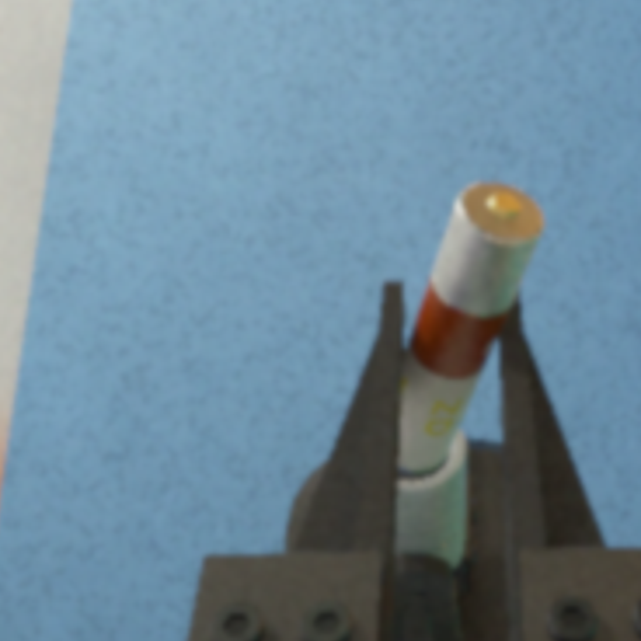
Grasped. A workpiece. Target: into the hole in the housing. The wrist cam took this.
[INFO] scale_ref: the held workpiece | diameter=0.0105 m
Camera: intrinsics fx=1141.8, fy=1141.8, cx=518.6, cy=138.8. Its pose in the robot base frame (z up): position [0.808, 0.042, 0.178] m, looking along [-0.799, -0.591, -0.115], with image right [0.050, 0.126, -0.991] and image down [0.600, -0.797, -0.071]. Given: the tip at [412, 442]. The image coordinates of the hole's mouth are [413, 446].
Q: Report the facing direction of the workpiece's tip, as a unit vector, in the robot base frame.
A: [-0.02, -0.99, 0.17]
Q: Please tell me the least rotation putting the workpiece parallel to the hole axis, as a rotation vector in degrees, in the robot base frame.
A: [15, 0, 1]
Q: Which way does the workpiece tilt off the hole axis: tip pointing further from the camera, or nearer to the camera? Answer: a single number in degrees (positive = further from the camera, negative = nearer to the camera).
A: 2
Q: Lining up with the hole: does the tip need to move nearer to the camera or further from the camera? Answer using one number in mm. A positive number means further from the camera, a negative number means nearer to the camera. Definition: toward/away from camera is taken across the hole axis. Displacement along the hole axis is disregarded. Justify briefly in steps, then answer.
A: Tip at [412, 442], hole at [413, 446]
Gap along the axis ≈ 6.6 mm
Pushed straight in, it lands at [412, 472]
Its miss has a component of 25.7 px nearer to the camera
Scale that way ≈ 5.76 px/mm
Offset = 25.7 / 5.76 = 4.5 mm
So: 4.5
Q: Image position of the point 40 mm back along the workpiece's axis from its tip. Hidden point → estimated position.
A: [492, 234]
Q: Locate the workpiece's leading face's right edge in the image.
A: [447, 445]
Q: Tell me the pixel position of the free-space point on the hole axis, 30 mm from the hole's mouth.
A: [408, 296]
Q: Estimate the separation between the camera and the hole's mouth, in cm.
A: 17.1 cm
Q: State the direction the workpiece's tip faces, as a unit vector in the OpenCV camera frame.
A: [-0.29, 0.76, 0.58]
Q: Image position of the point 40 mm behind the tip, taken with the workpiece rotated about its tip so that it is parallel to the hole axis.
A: [405, 221]
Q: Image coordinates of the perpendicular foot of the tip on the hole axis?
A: [412, 416]
